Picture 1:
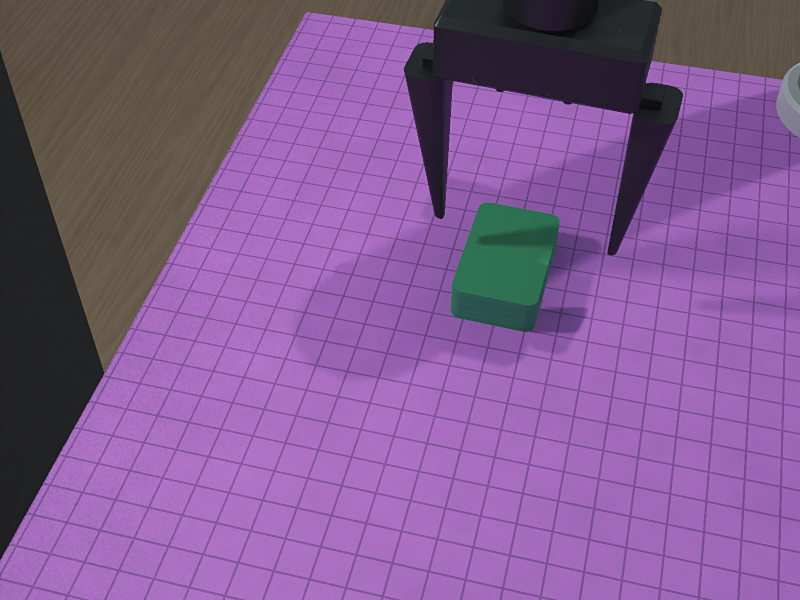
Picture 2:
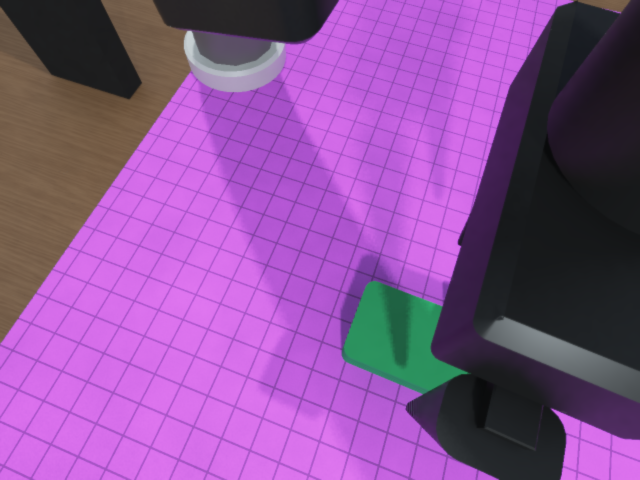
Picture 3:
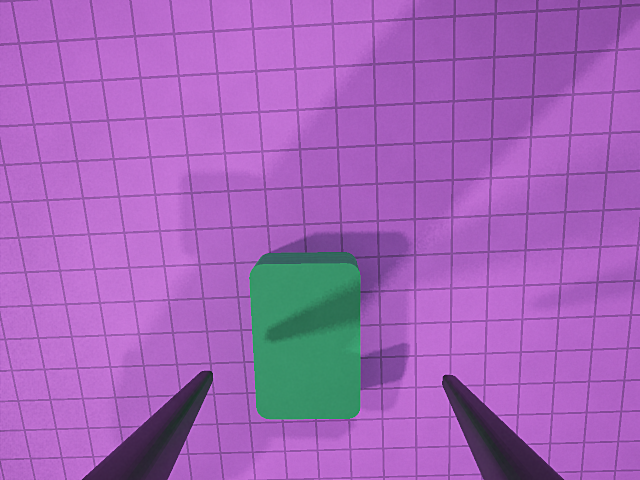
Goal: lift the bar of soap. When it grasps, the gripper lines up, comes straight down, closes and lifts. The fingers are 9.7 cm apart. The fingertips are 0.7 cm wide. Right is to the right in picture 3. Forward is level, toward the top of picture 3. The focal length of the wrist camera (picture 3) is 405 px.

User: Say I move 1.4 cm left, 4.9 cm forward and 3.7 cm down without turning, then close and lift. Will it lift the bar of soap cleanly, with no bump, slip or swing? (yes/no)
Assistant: no

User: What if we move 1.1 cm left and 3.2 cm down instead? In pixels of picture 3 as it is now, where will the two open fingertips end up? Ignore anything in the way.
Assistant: (209, 342) and (402, 345)

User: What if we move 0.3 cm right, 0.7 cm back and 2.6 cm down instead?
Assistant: (234, 361) and (433, 364)
